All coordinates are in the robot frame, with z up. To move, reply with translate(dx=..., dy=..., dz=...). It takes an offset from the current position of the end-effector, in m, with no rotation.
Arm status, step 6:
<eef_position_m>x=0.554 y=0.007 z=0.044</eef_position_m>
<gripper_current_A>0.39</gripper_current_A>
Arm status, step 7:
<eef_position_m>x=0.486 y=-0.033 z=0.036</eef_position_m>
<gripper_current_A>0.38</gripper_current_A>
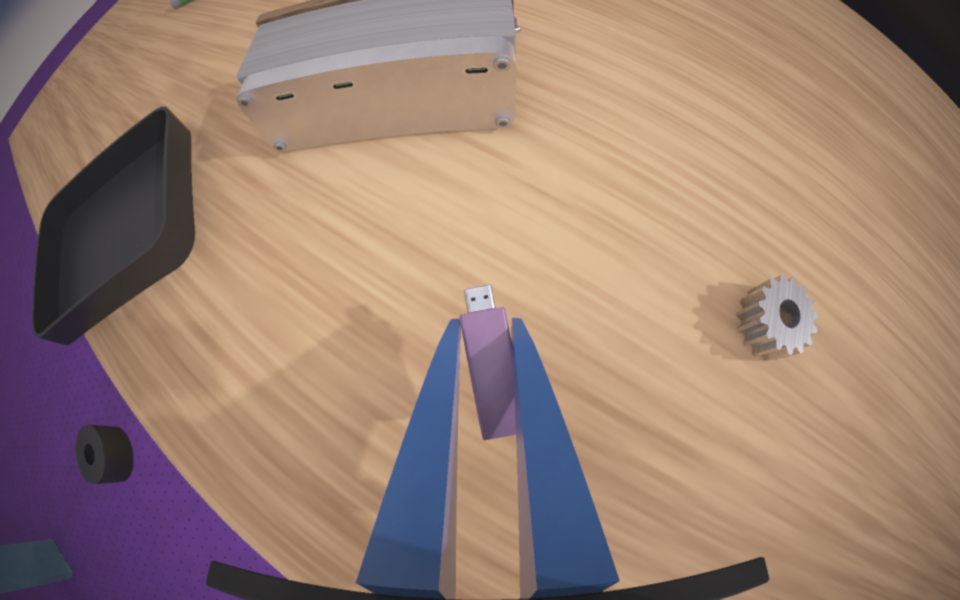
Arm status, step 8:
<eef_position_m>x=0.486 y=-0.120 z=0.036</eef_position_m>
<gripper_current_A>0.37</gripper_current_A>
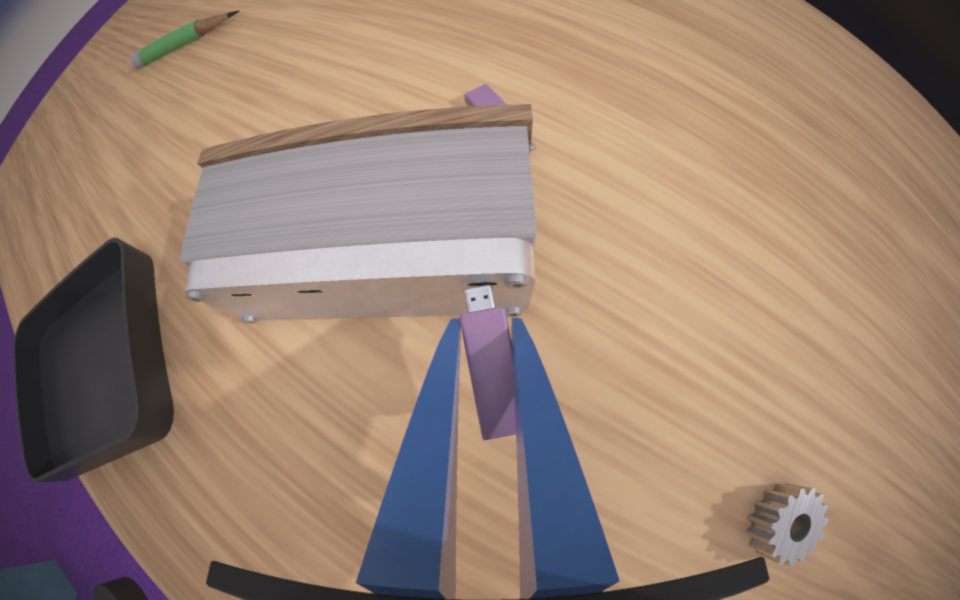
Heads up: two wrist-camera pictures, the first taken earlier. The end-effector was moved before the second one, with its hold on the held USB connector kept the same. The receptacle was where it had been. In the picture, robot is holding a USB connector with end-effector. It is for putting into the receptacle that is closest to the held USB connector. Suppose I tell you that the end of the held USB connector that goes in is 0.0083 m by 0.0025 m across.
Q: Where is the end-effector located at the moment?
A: x=0.486 y=-0.120 z=0.036

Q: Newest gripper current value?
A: 0.37 A

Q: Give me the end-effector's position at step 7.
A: x=0.486 y=-0.033 z=0.036

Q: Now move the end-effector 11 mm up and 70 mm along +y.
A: translate(dx=0.000, dy=0.070, dz=0.011)
